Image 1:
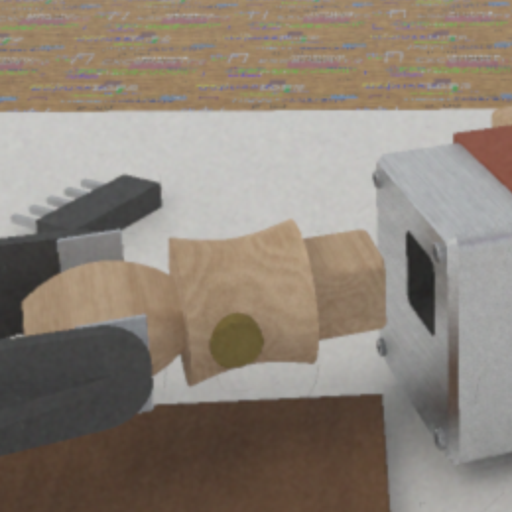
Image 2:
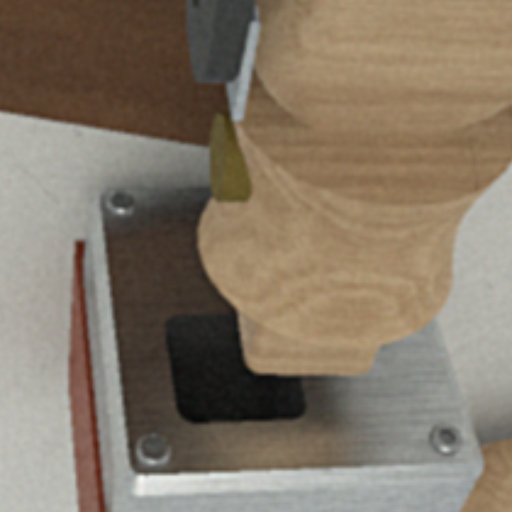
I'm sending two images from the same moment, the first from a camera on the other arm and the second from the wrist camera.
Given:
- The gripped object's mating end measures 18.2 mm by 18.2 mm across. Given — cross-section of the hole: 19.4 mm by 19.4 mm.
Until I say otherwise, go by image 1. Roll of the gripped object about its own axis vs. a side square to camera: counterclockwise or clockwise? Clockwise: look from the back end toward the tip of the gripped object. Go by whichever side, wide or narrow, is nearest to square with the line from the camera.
clockwise

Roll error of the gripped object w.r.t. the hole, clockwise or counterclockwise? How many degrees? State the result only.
clockwise, 2.5°

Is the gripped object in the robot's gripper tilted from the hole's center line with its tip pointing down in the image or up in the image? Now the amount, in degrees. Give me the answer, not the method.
down, 0.4°

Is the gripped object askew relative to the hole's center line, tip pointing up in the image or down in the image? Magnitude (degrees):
down, 0.4°

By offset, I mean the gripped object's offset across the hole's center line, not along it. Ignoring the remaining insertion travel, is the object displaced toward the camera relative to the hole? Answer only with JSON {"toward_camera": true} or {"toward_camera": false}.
{"toward_camera": false}

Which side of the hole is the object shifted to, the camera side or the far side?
The far side, 8.7 mm.

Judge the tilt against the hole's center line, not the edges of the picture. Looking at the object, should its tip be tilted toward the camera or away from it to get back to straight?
away

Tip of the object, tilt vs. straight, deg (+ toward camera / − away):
2.1°
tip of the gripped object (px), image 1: x=375, y=277
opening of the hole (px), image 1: x=420, y=282
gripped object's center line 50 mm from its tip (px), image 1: x=158, y=314
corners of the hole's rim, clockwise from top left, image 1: x=405, y=226, x=434, y=262, x=435, y=341, x=406, y=301
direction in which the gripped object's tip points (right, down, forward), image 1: [0.95, -0.11, 0.30]
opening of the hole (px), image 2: x=233, y=365
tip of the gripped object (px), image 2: x=299, y=324
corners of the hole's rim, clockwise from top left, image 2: x=162, y=315, x=285, y=310, x=310, y=419, x=178, y=424
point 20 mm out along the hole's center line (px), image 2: x=251, y=286
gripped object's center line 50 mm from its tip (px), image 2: x=383, y=76
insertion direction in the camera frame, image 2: [0.00, 0.68, 0.73]
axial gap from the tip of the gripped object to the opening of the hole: 7.8 mm
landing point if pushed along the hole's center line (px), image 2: x=290, y=353
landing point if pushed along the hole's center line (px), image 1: x=407, y=271
